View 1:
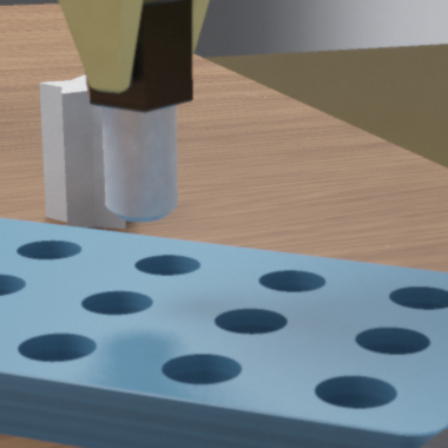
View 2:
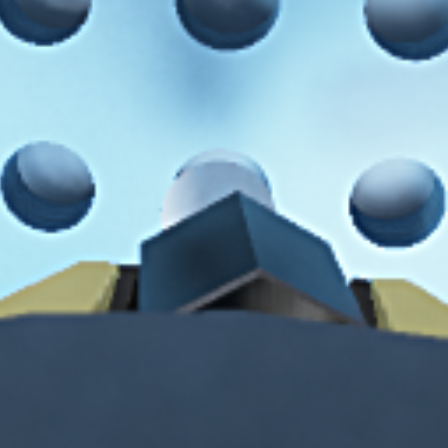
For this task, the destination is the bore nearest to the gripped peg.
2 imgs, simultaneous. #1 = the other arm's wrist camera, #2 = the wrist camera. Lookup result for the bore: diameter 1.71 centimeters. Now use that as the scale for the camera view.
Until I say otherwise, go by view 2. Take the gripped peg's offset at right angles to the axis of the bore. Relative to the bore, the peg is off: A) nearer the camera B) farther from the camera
A

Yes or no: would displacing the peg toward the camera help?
No

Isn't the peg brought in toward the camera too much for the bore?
Yes

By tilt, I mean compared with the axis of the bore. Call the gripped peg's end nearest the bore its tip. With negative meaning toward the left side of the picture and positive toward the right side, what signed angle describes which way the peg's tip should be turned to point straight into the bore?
+7°

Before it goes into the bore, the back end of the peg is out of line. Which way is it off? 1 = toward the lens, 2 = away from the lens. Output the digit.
1

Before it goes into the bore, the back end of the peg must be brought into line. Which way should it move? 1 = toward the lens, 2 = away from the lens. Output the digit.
2

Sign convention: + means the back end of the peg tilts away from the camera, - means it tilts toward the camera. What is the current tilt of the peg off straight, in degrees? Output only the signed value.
-4
